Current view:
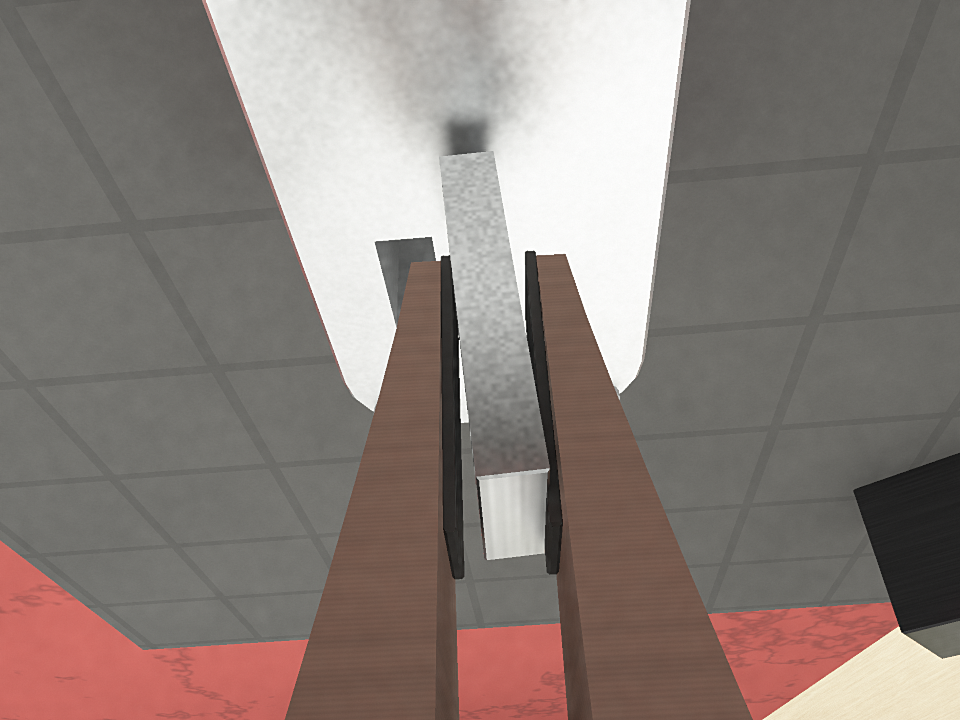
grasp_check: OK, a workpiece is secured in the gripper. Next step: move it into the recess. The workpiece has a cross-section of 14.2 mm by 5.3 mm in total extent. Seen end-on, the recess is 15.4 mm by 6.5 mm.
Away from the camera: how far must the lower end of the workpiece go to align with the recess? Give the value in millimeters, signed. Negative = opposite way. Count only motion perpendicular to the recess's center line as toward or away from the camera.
14.8
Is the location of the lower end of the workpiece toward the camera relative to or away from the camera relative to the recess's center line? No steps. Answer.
toward
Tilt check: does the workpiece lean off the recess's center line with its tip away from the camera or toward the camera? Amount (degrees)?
0°
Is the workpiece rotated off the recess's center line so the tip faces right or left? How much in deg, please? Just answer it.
left, 4°
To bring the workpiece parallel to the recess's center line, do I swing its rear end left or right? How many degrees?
left, 4°
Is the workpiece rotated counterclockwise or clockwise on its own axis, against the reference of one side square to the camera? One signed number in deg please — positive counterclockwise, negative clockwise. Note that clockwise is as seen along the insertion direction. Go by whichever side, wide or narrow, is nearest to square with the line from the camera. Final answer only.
-3
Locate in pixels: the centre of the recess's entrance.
(413, 285)
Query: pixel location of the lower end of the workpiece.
(470, 207)
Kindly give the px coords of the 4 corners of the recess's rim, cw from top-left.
(374, 241), (431, 236), (447, 324), (396, 328)
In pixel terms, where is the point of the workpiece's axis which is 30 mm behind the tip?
(506, 459)
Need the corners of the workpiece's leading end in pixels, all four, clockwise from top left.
(438, 155), (493, 149), (497, 253), (449, 258)
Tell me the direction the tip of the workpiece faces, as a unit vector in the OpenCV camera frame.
[-0.10, -0.79, 0.60]
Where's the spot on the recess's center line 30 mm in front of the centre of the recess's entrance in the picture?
(408, 516)
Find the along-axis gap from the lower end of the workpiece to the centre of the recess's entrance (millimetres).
2.7 mm
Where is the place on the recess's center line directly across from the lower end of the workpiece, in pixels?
(412, 302)
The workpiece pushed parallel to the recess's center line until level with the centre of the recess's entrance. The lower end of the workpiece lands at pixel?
(469, 190)
